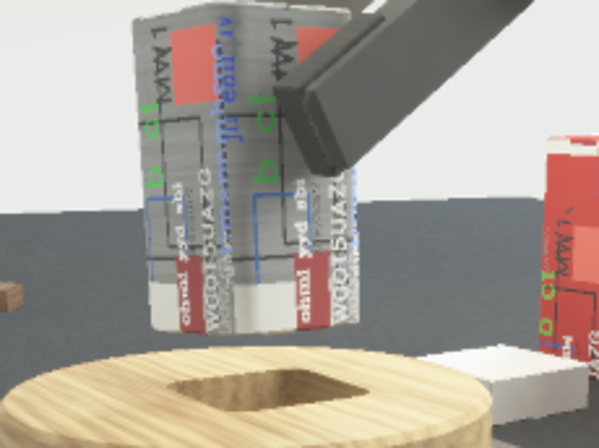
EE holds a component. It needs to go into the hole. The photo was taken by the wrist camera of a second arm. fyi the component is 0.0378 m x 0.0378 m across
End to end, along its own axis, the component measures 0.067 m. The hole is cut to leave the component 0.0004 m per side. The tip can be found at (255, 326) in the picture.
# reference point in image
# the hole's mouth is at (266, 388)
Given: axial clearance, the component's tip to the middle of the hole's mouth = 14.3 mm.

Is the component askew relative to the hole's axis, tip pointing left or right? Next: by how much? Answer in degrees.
Right, 1°
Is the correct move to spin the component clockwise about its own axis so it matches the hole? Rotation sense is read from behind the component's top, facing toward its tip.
Yes
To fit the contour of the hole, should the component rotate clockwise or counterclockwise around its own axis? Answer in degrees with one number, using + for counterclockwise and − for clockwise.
-10
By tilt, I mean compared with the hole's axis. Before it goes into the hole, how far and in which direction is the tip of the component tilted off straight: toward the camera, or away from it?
5° toward the camera
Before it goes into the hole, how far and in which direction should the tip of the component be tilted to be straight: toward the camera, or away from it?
5° away from the camera
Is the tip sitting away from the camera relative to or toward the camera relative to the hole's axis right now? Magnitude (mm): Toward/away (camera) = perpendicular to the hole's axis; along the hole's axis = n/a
Unclear from this view: probably between 8.0 mm toward and 4.0 mm away. A closer look or another angle would help.
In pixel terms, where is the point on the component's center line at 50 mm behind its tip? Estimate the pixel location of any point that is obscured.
(244, 96)
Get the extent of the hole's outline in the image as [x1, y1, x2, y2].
[157, 366, 380, 414]
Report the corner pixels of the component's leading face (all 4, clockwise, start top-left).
(145, 329), (269, 317), (366, 324), (239, 337)
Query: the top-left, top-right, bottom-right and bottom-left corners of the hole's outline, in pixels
(157, 384), (298, 366), (380, 393), (230, 414)
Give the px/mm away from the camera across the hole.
0.9
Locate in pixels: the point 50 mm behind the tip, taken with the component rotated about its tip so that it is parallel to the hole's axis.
(248, 95)
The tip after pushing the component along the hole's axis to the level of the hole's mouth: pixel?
(257, 388)
